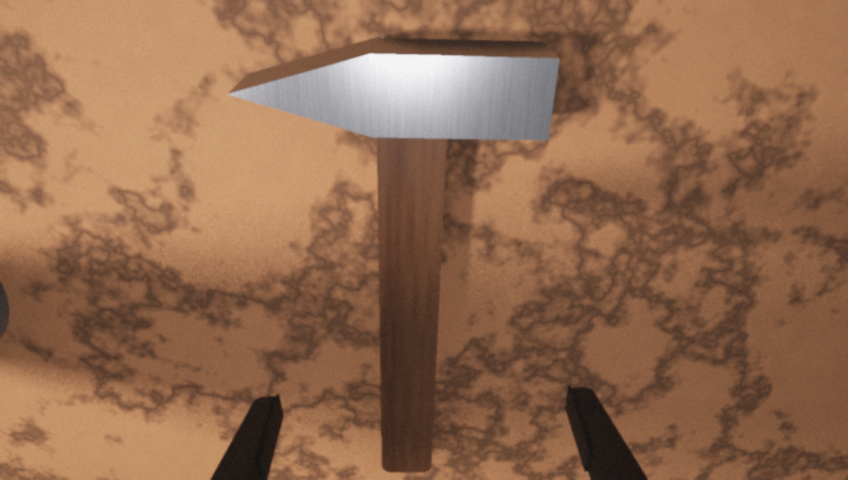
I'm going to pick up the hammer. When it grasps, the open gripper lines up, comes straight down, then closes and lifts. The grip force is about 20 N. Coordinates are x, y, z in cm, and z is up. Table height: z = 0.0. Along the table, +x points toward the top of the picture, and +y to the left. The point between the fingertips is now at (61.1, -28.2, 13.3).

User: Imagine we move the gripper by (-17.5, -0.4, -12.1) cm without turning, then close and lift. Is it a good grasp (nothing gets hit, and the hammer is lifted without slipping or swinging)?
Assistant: No.

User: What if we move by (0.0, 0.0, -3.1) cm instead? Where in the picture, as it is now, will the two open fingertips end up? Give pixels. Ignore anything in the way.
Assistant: (303, 327) and (543, 320)

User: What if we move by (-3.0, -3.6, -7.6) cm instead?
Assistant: (422, 316) and (604, 311)

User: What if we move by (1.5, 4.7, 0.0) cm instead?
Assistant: (71, 361) and (373, 353)

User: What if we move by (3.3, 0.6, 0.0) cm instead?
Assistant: (238, 295) and (559, 286)
